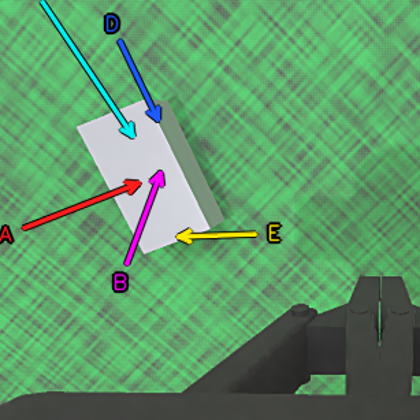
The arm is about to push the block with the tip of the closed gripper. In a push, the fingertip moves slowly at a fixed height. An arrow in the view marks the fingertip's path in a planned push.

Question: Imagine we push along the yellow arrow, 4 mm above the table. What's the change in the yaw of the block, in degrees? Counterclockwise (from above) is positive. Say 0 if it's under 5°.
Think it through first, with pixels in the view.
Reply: The push goes from (255, 234) to (179, 236).
In the view, it goes mostly left.
The center of mass is at (156, 177).
The push's line passes below the center of mass.
Pushing left, below the center of mass, turns it clockwise.
Answer: -36
